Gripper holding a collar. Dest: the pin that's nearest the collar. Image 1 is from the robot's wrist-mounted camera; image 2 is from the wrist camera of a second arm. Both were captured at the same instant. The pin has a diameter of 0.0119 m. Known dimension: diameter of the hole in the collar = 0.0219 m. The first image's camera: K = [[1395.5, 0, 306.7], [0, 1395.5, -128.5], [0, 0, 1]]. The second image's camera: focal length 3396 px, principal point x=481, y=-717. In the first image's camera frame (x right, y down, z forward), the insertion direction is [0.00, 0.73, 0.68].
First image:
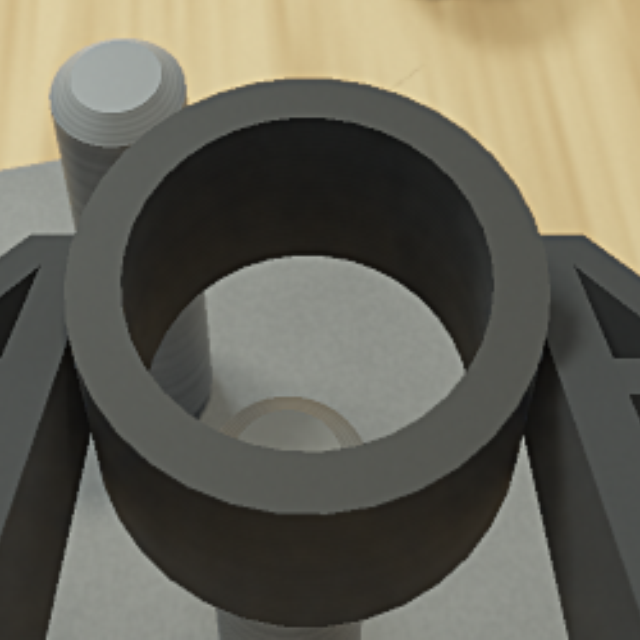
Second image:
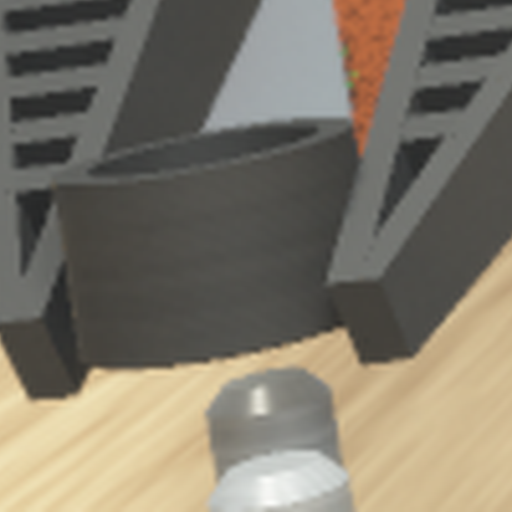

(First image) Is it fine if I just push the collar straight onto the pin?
Yes. It's lined up and straight, so push it straight on.
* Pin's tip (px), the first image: x=286, y=465
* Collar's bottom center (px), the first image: x=307, y=400
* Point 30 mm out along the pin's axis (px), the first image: x=282, y=218
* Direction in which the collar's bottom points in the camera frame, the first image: [0.00, 0.73, 0.68]
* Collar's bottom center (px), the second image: x=232, y=330
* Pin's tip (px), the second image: x=264, y=378
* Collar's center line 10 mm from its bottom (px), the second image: x=214, y=220
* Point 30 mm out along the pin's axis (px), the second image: x=210, y=53
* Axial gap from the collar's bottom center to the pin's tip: 5.1 mm
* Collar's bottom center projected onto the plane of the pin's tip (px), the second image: x=241, y=385
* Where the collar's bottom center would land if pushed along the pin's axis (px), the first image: x=307, y=434
